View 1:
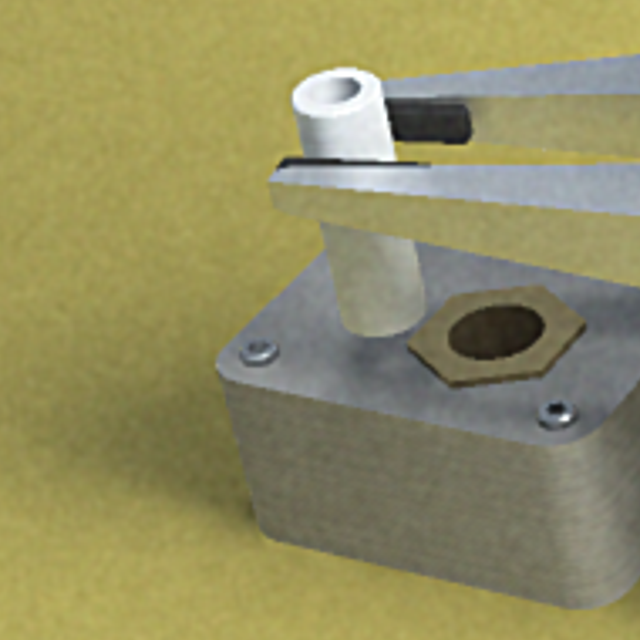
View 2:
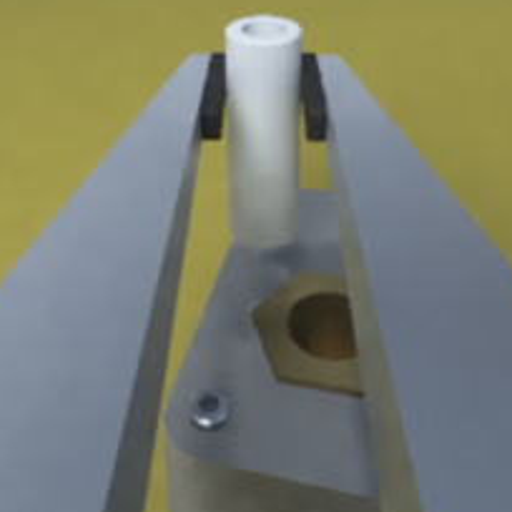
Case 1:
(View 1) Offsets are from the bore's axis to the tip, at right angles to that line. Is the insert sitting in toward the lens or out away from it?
in
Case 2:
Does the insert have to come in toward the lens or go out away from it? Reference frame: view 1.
out
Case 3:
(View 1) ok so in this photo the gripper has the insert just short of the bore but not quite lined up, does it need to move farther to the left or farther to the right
farther to the right
